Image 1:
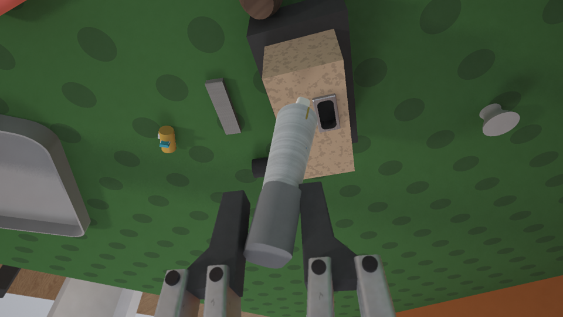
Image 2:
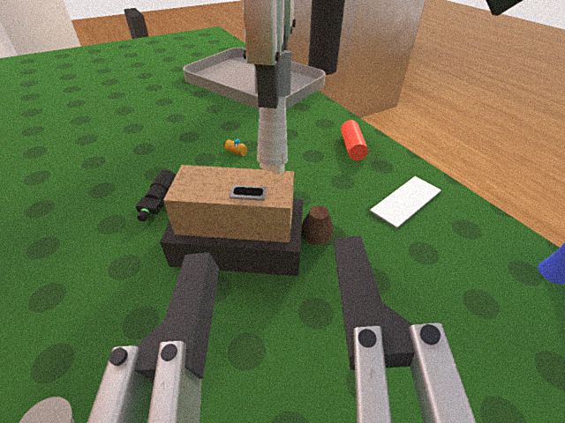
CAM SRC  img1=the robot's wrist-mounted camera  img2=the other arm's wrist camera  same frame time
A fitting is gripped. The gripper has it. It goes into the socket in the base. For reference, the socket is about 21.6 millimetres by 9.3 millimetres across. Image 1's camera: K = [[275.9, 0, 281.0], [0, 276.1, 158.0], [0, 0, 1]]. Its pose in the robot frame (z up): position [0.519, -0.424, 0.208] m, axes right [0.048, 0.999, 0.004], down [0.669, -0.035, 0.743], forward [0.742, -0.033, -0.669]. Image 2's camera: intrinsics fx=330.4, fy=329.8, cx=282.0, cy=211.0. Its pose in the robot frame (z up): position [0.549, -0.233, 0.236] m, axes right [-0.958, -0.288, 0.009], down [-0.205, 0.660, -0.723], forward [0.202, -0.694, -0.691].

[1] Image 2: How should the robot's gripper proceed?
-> Swing the fitting's tail end 11° closer to the camera, pivoting on its leading end. Roll it 31° counterclockwise, as seen from its tail end. Shift the fitting 18.1 mm left and 11.1 mm closer to the camera. Then guide it straight in.
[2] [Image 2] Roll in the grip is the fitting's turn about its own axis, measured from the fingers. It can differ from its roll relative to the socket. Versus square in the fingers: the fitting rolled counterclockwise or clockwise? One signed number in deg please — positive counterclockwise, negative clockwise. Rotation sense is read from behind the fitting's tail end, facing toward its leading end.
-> -26
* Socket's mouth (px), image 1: (327, 115)
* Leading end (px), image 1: (299, 110)
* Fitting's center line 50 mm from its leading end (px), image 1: (281, 188)
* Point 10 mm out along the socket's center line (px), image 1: (329, 126)
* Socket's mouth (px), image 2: (248, 191)
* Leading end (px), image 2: (272, 169)
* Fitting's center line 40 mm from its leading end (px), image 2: (272, 115)
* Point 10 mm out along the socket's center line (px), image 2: (247, 180)
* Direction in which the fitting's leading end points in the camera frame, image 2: [-0.02, 0.85, 0.53]
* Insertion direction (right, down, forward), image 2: [-0.01, 0.72, 0.69]
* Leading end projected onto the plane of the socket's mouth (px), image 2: (272, 180)
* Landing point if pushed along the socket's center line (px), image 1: (298, 98)
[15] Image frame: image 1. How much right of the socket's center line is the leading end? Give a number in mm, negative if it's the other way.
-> -15.0
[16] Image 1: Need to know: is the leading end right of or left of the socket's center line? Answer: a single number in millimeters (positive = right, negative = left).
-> -15.0
